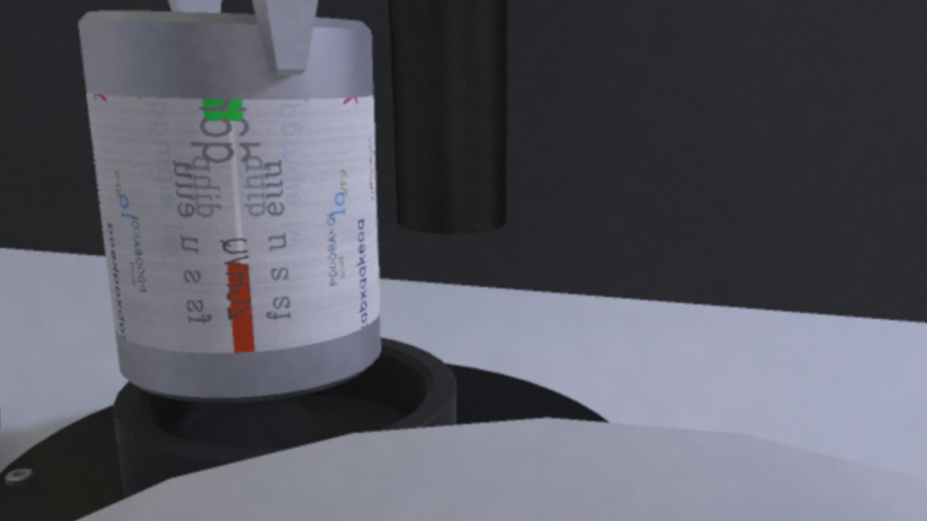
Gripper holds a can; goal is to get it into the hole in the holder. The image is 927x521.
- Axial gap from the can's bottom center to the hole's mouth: 11.1 mm
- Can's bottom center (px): [256, 360]
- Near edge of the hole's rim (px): [299, 442]
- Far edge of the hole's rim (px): [287, 340]
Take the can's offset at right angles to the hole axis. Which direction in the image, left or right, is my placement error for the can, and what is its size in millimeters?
Left, 8.9 mm
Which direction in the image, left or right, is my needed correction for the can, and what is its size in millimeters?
Right, 8.9 mm
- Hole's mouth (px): [292, 384]
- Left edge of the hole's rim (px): [148, 396]
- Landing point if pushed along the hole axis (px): [258, 399]
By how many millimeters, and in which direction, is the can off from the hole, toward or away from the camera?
8.2 mm toward the camera
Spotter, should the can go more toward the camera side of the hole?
No
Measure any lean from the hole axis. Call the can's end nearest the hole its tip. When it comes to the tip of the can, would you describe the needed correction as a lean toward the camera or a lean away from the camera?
Away
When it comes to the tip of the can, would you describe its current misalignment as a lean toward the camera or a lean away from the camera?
Toward
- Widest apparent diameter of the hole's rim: 280 px
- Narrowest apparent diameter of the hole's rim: 102 px
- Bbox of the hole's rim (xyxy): [147, 339, 426, 444]
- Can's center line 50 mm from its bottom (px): [241, 165]
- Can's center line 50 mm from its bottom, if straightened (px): [242, 166]
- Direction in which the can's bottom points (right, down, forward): [-0.02, 0.96, 0.28]
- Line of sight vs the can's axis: 72°
